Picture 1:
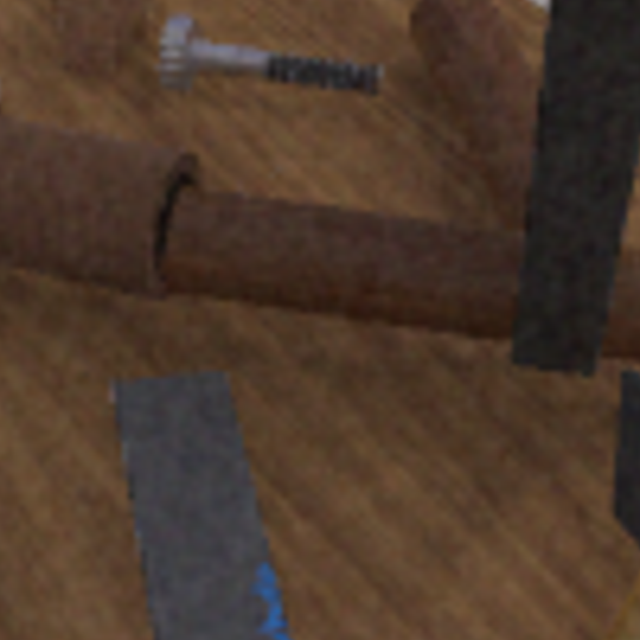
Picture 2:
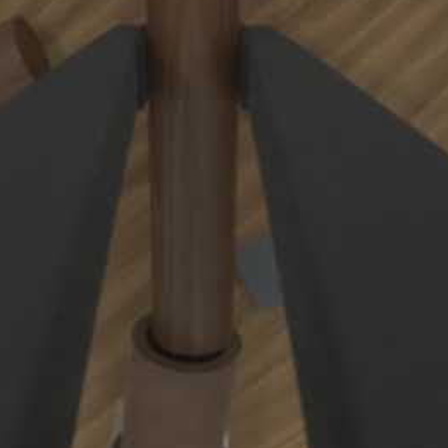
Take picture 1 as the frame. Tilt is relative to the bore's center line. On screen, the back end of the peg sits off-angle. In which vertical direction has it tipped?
Up
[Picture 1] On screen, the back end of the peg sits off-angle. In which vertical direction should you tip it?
Down
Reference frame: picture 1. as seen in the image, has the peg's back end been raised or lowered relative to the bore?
it's been raised.
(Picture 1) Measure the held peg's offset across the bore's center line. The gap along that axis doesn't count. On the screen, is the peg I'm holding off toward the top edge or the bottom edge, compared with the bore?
bottom
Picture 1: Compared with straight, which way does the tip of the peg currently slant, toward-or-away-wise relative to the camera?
Toward the camera
